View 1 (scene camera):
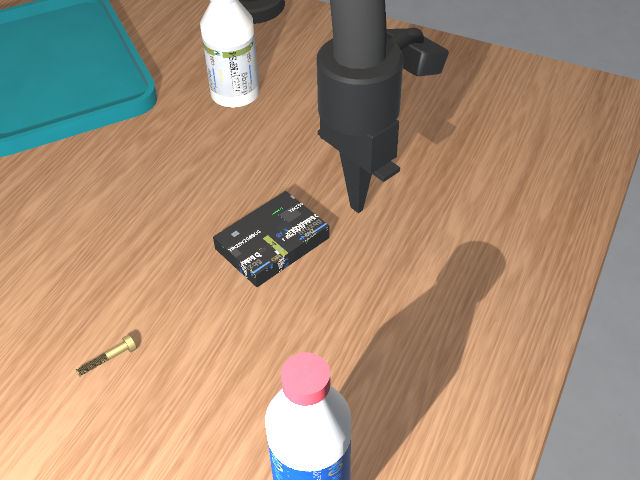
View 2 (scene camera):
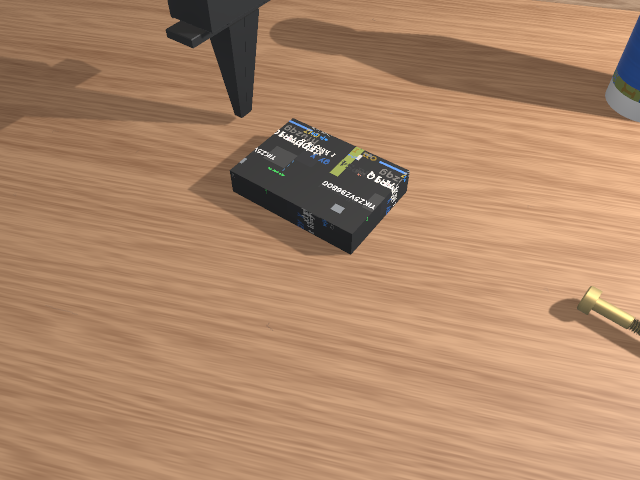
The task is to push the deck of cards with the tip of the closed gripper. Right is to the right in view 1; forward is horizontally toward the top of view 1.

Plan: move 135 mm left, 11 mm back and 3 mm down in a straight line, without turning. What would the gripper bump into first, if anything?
The deck of cards
